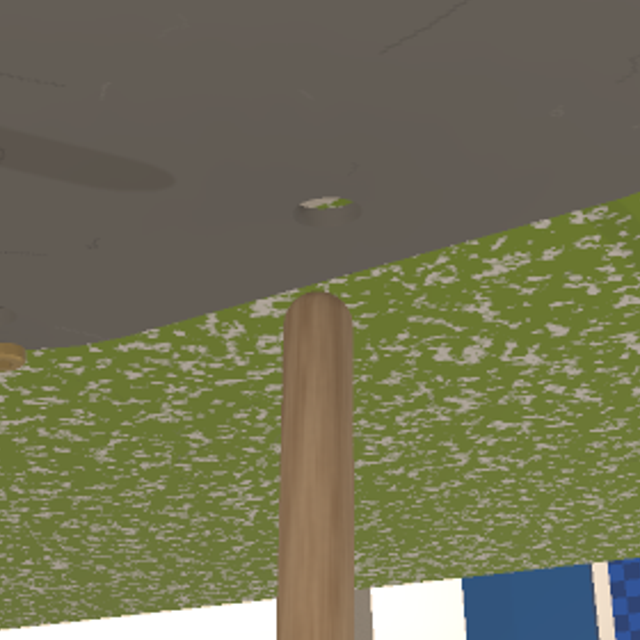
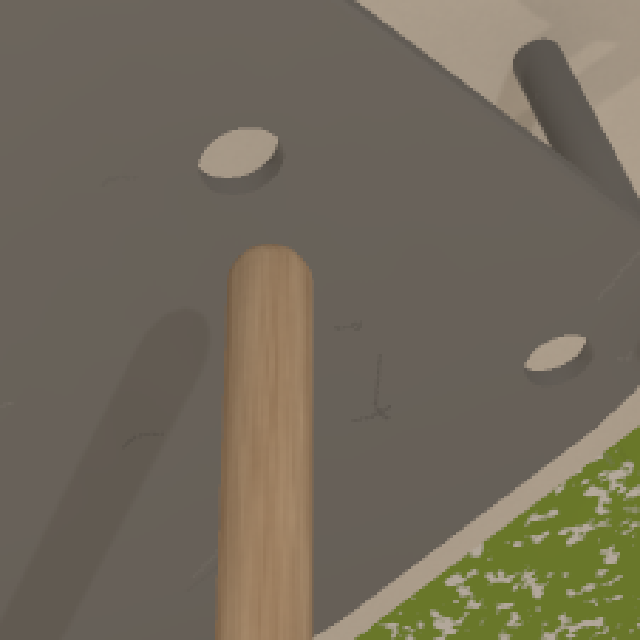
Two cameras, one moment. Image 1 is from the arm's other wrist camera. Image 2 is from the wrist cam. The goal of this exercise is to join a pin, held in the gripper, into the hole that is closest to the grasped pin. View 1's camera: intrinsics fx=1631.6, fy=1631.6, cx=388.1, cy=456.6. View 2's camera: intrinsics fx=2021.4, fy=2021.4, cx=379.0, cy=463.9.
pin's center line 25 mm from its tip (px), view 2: (265, 568)
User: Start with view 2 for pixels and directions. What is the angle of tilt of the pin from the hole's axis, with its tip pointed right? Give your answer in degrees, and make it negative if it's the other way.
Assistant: 16
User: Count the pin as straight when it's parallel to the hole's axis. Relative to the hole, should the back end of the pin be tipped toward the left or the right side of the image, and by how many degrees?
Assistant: Toward the right side, 16 degrees
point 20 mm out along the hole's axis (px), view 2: (314, 365)
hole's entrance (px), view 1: (327, 212)
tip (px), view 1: (318, 298)
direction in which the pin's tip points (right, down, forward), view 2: [-0.01, -0.85, 0.53]
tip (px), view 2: (270, 253)
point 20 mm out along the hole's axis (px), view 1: (340, 429)
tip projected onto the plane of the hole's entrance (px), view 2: (242, 174)
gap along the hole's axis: 8.1 mm
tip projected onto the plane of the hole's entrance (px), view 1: (313, 212)
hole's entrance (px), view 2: (241, 162)
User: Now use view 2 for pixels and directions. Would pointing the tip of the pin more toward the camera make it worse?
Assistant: Yes
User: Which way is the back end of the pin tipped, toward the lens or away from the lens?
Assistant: Away from the lens
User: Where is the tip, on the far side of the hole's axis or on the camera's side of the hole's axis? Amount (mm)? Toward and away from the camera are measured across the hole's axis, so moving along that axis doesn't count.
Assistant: far side, 1.2 mm
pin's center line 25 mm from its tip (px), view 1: (316, 551)
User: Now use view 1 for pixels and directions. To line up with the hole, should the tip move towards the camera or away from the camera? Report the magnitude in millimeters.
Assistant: away, 0.2 mm
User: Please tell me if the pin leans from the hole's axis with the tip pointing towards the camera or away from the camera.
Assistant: away
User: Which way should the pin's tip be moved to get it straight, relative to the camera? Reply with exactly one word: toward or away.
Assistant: toward
